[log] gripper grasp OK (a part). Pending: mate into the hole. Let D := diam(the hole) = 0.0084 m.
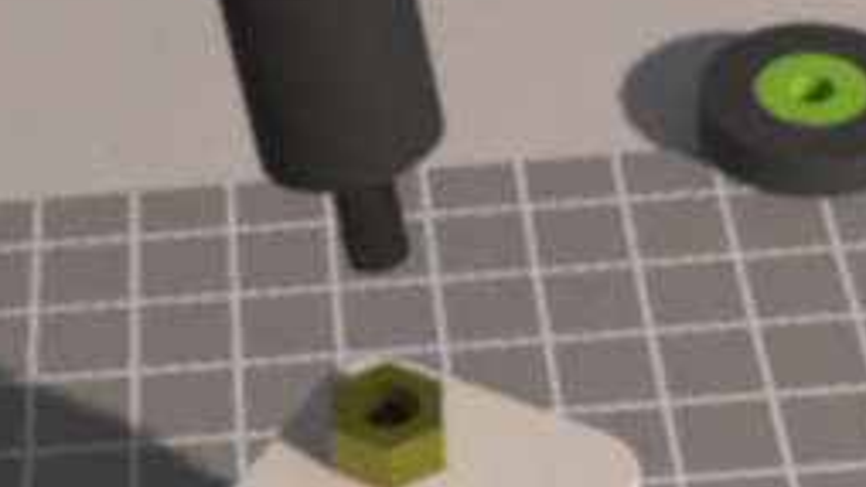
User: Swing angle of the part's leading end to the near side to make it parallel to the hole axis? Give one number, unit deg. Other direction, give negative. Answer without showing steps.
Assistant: -8

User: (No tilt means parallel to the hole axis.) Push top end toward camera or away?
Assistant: toward

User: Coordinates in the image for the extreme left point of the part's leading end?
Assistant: (348, 263)

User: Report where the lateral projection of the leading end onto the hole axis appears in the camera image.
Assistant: (378, 258)

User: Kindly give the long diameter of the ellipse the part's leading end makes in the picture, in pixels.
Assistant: 63

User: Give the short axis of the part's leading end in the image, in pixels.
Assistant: 34

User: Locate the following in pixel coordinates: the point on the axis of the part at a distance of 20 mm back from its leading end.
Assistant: (345, 114)

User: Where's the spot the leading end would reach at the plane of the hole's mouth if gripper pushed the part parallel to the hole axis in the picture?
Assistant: (387, 404)

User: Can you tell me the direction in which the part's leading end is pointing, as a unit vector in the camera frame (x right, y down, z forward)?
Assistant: [0.21, 0.74, 0.63]

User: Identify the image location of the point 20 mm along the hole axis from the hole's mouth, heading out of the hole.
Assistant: (380, 287)

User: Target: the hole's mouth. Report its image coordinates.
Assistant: (387, 404)

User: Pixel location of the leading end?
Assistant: (379, 257)

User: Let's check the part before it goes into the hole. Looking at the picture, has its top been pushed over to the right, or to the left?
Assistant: Left

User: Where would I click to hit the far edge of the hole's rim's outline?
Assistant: (385, 382)

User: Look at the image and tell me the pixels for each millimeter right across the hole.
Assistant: 7.8

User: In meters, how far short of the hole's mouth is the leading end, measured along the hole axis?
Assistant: 0.0246 m
